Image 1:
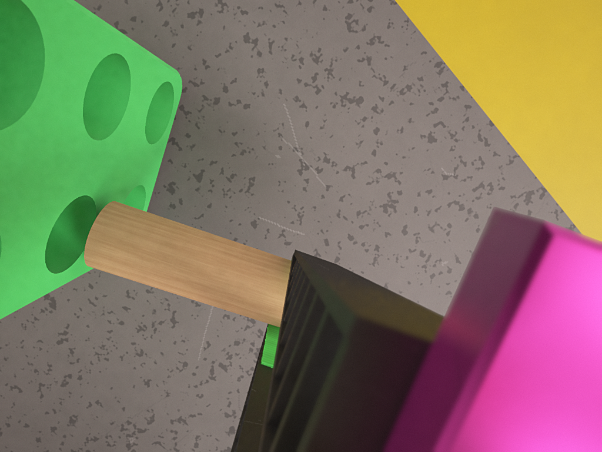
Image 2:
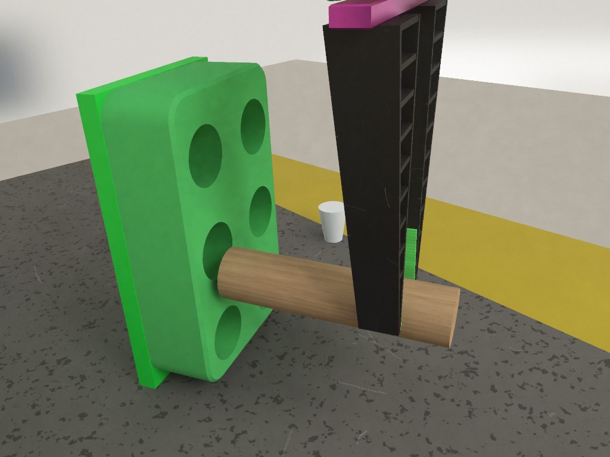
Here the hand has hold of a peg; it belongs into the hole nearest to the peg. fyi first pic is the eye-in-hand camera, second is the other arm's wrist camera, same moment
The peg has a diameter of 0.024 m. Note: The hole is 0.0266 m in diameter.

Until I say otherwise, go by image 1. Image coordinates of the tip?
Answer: [103, 233]
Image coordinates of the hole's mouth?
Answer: [72, 234]
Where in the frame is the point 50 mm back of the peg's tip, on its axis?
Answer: [241, 278]
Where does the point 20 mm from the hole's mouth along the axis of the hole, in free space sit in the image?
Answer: [132, 254]
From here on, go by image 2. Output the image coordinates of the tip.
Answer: [230, 272]
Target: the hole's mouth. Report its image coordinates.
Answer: [218, 251]
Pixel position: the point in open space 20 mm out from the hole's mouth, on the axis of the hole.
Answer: [258, 257]
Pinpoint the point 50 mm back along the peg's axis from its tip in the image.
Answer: [335, 293]
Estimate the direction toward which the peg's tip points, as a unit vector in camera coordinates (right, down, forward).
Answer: [-0.93, -0.16, 0.33]
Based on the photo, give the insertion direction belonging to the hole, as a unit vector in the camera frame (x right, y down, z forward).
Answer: [-0.93, -0.12, 0.35]
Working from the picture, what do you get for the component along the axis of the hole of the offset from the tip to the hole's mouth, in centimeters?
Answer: 0.51 cm
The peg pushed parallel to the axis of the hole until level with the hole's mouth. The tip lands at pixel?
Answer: [220, 270]
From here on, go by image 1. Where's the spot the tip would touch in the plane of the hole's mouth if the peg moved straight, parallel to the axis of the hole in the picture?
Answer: [89, 228]
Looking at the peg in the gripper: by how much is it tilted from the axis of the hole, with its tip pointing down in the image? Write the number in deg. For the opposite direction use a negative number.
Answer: 1
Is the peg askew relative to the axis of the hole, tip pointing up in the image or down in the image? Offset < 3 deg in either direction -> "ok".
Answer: ok
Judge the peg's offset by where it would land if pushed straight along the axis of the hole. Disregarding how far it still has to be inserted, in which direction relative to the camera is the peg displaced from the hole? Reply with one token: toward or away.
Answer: away
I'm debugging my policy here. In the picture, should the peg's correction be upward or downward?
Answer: Downward
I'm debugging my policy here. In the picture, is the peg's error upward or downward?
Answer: Upward
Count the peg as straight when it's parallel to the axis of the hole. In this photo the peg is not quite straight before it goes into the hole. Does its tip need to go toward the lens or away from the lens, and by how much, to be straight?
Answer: Away from the lens, 2°
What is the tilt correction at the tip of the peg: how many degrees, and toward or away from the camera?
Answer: 2° away from the camera
